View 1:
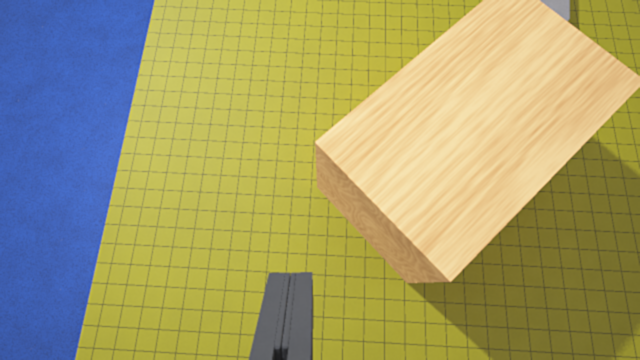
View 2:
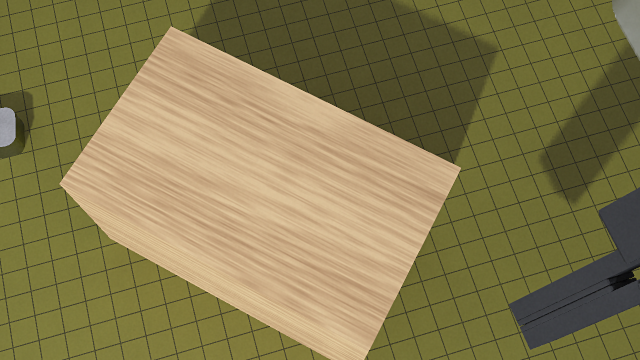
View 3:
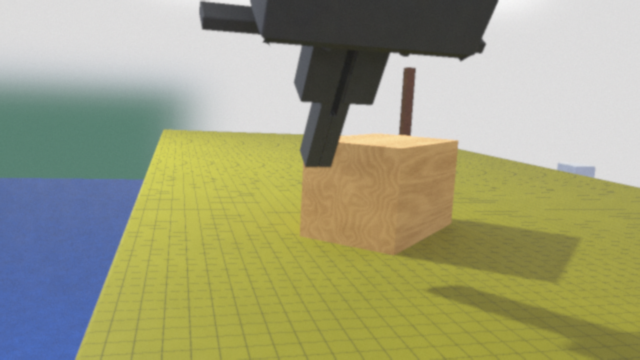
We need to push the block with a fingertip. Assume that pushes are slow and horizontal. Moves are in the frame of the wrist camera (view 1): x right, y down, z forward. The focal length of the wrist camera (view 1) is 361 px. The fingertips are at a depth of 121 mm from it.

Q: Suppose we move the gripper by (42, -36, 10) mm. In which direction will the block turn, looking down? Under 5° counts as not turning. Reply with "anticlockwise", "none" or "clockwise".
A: none

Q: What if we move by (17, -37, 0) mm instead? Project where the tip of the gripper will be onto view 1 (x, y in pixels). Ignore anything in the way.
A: (341, 178)
